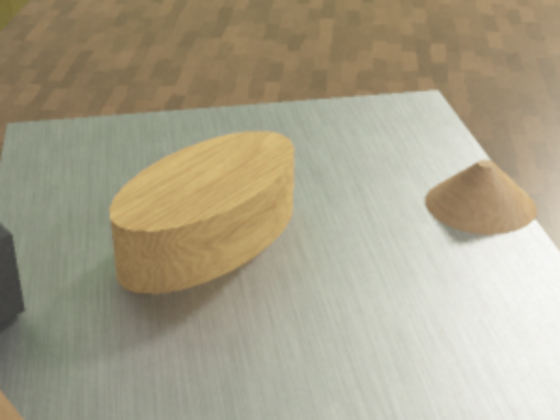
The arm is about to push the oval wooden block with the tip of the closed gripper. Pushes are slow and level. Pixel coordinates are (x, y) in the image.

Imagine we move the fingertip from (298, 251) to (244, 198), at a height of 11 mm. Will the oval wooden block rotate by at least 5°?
Yes.
